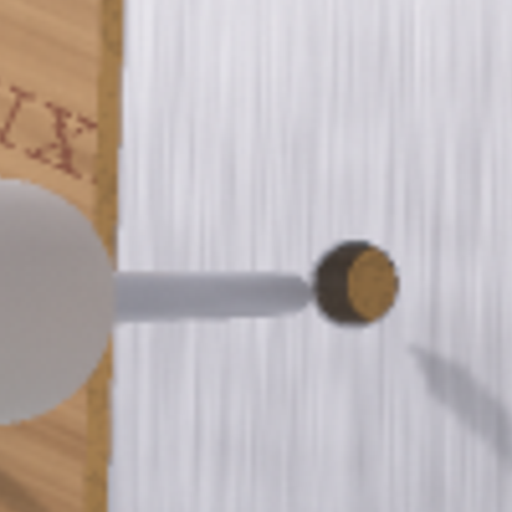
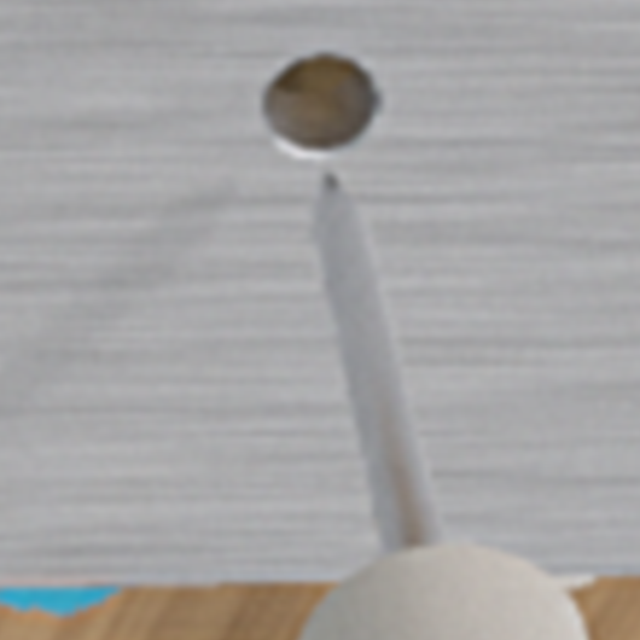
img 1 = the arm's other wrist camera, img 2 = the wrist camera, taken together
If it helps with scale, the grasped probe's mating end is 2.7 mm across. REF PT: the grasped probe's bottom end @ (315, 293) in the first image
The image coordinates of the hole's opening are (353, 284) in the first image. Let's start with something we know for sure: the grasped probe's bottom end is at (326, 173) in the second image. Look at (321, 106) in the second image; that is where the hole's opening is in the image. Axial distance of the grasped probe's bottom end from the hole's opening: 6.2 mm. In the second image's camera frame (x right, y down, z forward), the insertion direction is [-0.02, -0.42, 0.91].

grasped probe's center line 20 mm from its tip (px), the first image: (162, 297)
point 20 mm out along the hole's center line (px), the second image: (377, 335)
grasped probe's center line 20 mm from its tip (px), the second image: (384, 420)
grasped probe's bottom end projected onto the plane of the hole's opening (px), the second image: (311, 107)
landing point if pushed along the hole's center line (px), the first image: (354, 292)
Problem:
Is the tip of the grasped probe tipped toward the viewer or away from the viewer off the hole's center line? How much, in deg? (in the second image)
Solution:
0 degrees
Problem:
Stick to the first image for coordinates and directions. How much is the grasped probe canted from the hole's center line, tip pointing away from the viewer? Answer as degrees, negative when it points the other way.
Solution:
0
